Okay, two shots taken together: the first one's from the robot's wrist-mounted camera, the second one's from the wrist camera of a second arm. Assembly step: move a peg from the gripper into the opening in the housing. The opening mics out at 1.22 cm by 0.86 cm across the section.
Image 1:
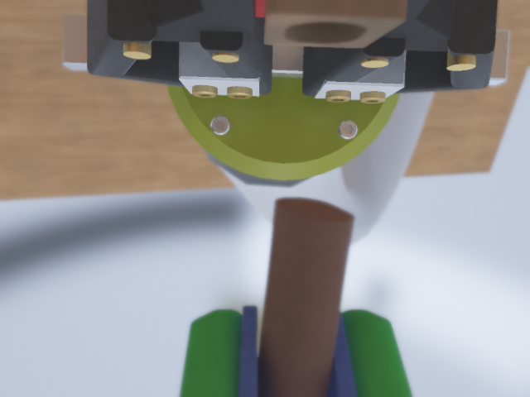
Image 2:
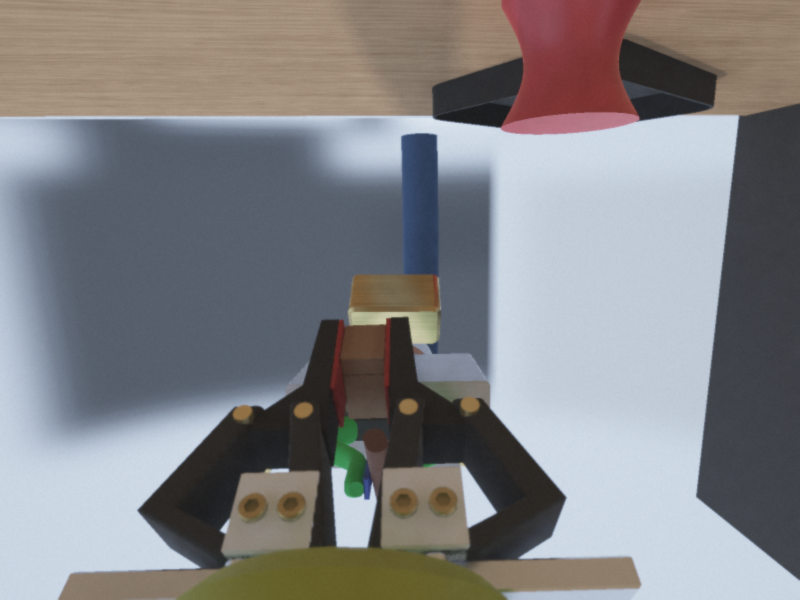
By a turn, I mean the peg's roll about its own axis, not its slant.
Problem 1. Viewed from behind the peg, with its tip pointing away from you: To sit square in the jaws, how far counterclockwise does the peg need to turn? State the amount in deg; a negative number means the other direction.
22
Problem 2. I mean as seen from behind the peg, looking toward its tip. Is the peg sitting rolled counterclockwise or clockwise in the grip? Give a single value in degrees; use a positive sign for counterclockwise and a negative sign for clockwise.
-22
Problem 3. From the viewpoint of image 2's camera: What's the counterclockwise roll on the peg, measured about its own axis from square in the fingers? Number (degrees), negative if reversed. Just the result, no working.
22
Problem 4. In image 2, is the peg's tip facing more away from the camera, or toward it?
toward
